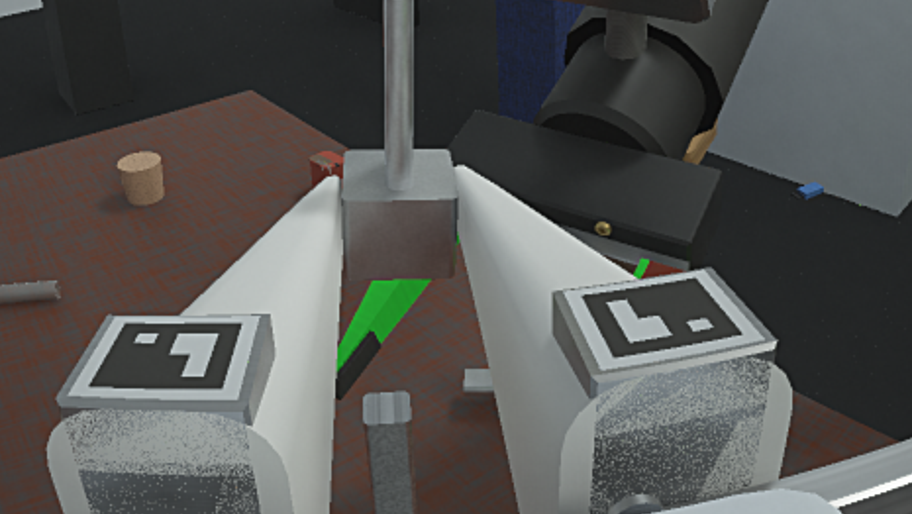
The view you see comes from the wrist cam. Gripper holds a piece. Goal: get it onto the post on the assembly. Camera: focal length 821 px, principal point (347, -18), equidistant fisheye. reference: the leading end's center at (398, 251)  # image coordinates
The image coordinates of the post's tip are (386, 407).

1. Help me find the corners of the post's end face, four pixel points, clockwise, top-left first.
(363, 393), (409, 390), (411, 421), (363, 425)
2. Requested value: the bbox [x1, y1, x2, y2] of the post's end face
[363, 390, 411, 425]
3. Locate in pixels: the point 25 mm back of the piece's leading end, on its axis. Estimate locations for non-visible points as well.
(398, 145)
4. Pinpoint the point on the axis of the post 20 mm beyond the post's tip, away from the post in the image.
(380, 340)
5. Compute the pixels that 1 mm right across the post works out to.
4.5
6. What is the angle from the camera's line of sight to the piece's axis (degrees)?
57.3
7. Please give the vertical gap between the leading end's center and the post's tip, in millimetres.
36.5
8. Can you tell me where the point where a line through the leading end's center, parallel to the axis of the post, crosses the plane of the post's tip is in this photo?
(407, 378)
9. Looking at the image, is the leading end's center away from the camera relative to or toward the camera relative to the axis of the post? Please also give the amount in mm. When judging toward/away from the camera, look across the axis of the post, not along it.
9.6 mm away
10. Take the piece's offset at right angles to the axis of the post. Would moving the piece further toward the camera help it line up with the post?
Yes
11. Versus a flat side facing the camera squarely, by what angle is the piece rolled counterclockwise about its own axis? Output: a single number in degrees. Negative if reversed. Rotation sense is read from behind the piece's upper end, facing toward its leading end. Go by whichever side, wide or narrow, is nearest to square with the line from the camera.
+1.8
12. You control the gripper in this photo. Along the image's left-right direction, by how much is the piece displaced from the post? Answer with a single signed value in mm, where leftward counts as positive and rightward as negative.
-5.1 mm
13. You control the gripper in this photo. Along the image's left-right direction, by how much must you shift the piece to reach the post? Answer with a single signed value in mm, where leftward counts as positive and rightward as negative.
+5.1 mm
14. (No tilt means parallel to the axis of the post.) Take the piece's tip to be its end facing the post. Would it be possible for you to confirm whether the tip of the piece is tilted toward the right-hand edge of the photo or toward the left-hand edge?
It is tilted toward the left-hand edge.
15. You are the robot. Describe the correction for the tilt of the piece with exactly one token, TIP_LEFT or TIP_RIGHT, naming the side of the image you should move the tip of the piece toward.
TIP_RIGHT
